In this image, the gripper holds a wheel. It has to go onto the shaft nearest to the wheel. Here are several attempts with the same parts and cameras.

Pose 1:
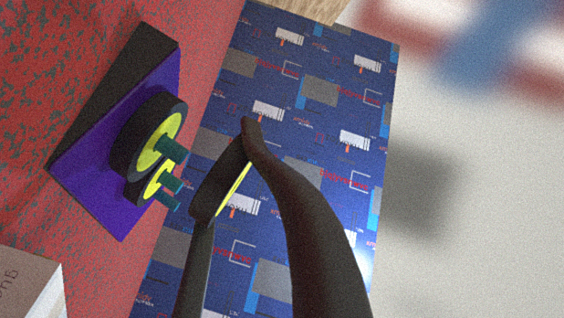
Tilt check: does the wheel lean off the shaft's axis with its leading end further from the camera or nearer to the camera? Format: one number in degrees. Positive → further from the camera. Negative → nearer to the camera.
+3.7

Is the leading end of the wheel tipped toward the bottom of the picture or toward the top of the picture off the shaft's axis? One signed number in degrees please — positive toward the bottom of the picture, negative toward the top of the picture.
-1.3

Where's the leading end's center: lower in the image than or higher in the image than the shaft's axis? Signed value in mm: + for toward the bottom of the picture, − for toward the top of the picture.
-4

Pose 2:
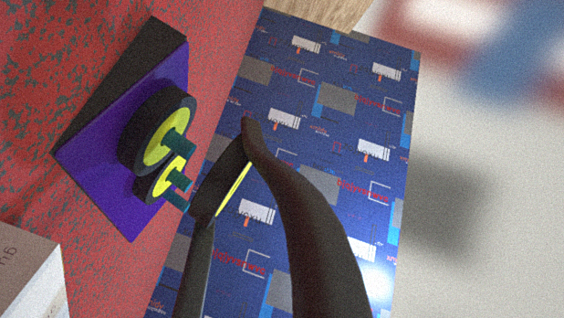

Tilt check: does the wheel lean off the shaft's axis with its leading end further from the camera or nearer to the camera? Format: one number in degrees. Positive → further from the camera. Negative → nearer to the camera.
0.0

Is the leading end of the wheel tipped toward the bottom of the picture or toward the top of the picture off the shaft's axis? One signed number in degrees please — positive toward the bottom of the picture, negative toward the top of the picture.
0.0

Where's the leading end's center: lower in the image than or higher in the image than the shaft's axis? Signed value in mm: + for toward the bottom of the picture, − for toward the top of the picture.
0

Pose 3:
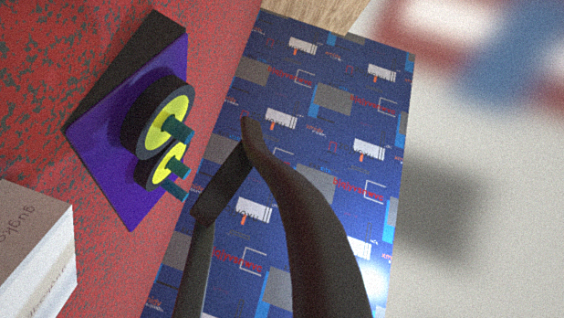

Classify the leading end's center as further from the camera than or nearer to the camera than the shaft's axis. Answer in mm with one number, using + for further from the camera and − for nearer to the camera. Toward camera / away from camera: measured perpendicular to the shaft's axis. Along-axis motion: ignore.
-8

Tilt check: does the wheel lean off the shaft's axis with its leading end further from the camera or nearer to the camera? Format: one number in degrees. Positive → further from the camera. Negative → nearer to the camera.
-5.0

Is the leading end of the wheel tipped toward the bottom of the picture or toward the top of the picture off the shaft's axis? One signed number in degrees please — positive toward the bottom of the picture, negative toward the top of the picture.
-2.0

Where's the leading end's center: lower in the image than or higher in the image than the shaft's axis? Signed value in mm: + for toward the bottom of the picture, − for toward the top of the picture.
+6

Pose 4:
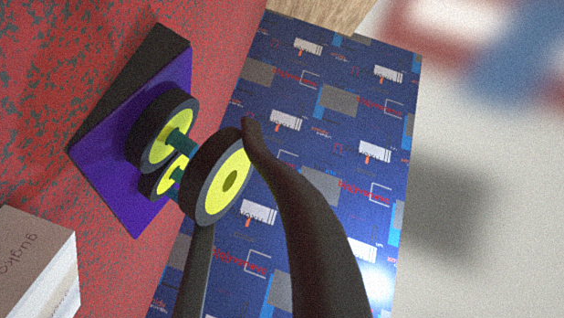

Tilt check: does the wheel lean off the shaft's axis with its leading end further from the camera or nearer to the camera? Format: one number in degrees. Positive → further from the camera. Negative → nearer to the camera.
+16.4

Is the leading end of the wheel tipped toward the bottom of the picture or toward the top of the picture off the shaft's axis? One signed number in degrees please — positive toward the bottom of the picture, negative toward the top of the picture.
+2.5

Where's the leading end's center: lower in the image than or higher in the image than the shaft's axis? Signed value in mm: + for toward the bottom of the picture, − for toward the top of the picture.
+2

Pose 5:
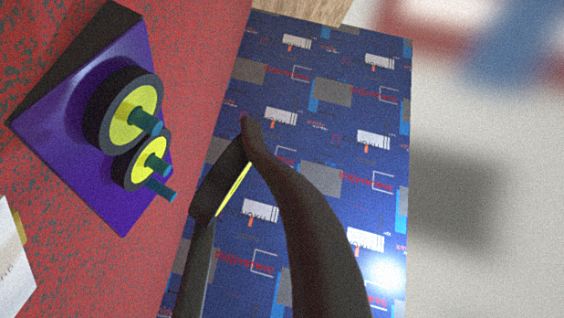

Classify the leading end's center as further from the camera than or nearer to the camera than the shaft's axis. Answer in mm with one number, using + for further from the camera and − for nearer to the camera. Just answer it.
+2

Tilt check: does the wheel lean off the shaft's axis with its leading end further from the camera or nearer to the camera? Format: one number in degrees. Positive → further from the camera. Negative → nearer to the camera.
-2.5

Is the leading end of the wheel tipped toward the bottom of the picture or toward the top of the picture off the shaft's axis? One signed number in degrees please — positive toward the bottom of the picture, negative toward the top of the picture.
-4.5

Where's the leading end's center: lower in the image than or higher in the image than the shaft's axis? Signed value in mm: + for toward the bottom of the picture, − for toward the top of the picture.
+3

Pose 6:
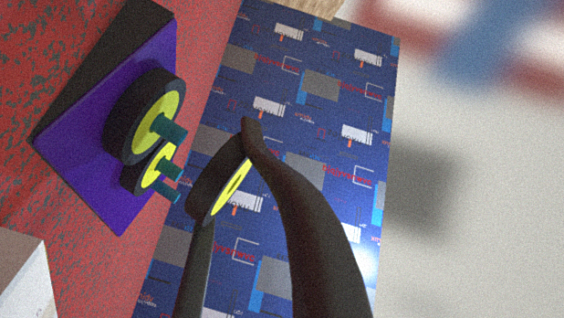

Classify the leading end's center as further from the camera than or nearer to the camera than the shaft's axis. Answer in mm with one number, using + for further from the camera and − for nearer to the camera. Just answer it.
+9

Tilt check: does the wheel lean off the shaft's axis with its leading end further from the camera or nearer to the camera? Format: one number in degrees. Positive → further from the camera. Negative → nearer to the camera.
+7.0

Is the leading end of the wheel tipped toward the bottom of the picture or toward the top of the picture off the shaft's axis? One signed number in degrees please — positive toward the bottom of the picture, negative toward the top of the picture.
-4.3

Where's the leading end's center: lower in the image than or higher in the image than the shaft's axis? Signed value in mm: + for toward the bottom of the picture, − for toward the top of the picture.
+4

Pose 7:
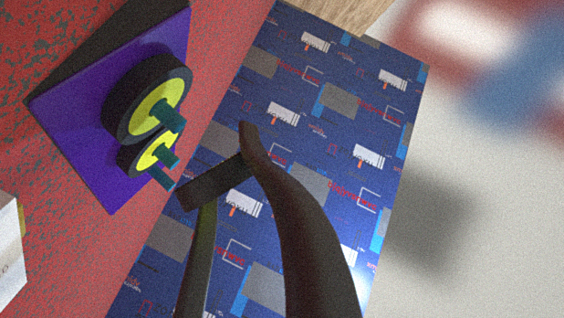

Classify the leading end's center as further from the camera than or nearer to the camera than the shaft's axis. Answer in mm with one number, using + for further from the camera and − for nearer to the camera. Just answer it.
+10

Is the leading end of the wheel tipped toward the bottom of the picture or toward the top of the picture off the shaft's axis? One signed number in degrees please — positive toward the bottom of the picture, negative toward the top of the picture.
-18.3

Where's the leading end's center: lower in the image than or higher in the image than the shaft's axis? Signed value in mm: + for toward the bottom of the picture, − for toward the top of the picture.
+1

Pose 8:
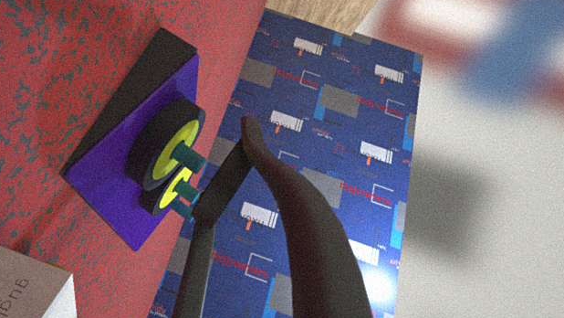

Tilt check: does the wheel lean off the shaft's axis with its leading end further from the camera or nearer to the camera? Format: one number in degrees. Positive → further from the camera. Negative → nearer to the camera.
-4.4

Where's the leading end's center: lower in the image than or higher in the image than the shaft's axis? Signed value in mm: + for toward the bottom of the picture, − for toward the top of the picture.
-3
